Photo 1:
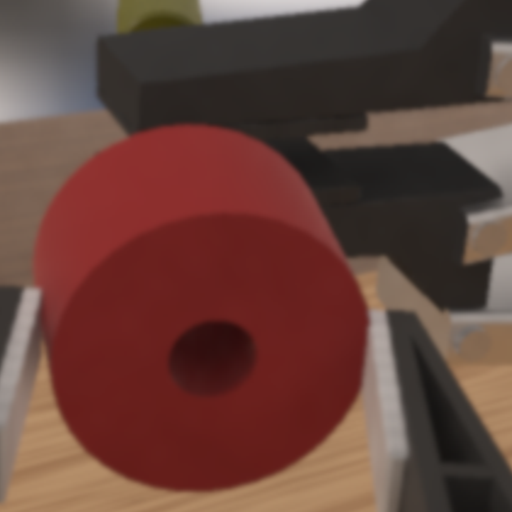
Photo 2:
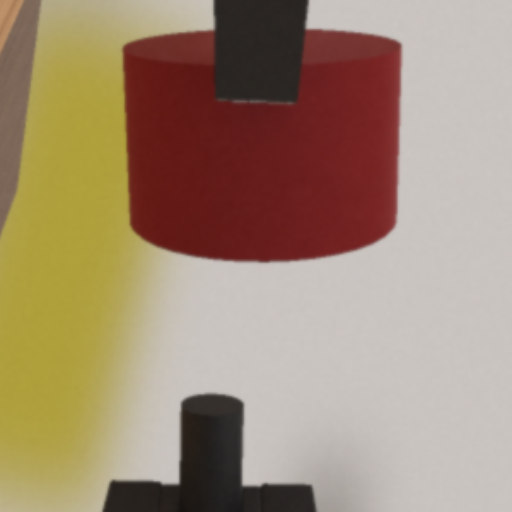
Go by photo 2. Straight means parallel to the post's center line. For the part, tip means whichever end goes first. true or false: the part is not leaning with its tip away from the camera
false

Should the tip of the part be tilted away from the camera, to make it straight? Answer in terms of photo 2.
No

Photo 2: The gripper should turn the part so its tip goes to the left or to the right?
So the tip goes to the left.

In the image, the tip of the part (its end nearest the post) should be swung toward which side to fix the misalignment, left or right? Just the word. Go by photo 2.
left

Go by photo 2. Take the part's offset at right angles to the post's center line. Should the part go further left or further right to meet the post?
left
